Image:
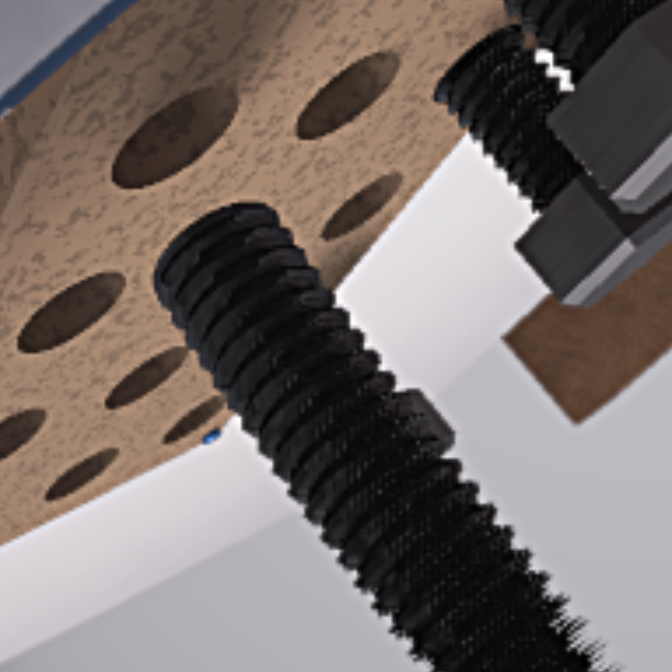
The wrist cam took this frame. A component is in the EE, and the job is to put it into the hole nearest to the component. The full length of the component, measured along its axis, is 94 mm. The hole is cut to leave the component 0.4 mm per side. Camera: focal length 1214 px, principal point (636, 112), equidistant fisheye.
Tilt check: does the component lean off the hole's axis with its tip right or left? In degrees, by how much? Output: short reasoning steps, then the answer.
Tip at (212, 248)
50 mm back along its center line: (501, 642)
If it were straight, that would be at (517, 630)
The difference has a component of 18.9 px left
At about 10.26 px/mm, that's 18.9 / 10.26 = 1.8 mm
Its rear end leans asin(1.8 / 50) = 2° that way, so its tip points right
So: Right, 2°
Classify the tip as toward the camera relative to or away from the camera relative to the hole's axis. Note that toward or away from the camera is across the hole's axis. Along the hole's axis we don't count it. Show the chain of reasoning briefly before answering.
Tip at (212, 248), hole at (176, 138)
Gap along the axis ≈ 11.9 mm
Pushed straight in, it lands at (152, 163)
Its miss has a component of 5.6 px away from the camera
Scale that way ≈ 3.7 px/mm
Offset = 5.6 / 3.7 = 1.5 mm
So: Away
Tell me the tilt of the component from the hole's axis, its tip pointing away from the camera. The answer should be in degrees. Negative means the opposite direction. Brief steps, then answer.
If it were straight, the component would be seen about 71° from end-on
It's seen about 63° from end-on
Its rear end leans 71 - 63 = 8° toward the camera, so its tip points away from the camera
So: 8
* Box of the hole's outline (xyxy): [111, 85, 239, 189]
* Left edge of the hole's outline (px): (114, 184)
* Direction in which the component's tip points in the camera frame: [-0.64, -0.69, 0.34]
